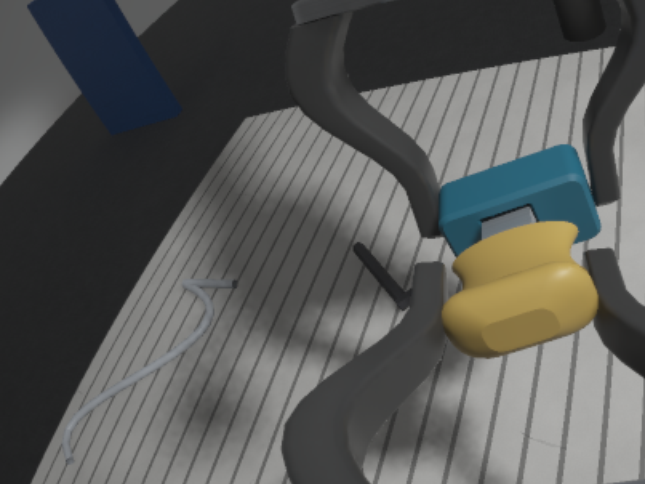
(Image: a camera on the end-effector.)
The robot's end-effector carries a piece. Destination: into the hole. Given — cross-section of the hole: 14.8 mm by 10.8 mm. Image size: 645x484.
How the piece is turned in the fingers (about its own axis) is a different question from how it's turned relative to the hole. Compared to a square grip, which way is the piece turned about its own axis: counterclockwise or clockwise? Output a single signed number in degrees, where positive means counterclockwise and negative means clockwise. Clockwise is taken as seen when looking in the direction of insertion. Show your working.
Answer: Across its tip, its midline runs from [489, 235] to [534, 219]
Square in the fingers, that would run from [487, 229] to [536, 226]
So it's rolled about 18° counterclockwise
Answer: +18

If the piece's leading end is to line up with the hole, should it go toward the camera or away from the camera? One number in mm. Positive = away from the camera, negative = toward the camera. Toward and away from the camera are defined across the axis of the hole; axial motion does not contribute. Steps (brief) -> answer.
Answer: Tip at [512, 227], hole at [511, 226]
Gap along the axis ≈ 0.6 mm
Pushed straight in, it lands at [511, 226]
Its miss has a component of 0.1 px toward the camera
Scale that way ≈ 2.68 px/mm
Offset = 0.1 / 2.68 = 0.0 mm
Answer: 0.0

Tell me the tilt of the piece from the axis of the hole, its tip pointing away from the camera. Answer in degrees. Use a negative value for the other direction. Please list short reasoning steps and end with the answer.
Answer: Tip at [512, 227]
30 mm back along its center line: [518, 299]
If it were straight, that would be at [522, 307]
The difference has a component of 8.2 px toward the camera
At about 2.72 px/mm, that's 8.2 / 2.72 = 3.0 mm
Its rear end leans asin(3.0 / 30) = 6° that way, so its tip points away from the camera
Answer: +6

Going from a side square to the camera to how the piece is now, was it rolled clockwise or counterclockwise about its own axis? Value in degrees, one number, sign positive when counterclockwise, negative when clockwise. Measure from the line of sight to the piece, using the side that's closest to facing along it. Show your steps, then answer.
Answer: Across its tip, its midline runs from [489, 235] to [534, 219]
Square to the camera, that would run from [487, 229] to [536, 225]
So it's rolled about 17° counterclockwise
Answer: +17

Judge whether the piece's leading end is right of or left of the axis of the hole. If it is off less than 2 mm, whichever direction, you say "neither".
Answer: neither

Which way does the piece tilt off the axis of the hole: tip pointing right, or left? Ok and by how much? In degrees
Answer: right, 1°

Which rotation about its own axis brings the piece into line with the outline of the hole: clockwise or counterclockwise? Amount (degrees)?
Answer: clockwise, 1°

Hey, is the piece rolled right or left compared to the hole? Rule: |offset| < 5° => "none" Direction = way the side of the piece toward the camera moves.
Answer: none
